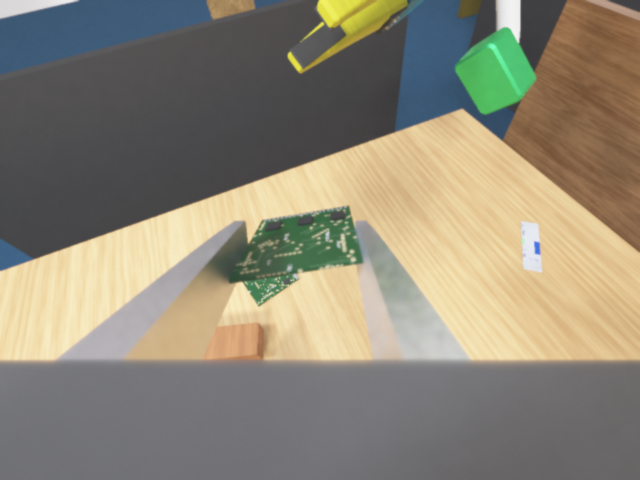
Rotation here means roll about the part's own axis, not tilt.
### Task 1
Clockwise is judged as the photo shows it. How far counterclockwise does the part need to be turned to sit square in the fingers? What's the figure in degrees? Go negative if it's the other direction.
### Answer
-9.9

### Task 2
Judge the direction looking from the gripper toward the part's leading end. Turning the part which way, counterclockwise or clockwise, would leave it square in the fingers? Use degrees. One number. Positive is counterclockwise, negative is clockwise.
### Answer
-9.9
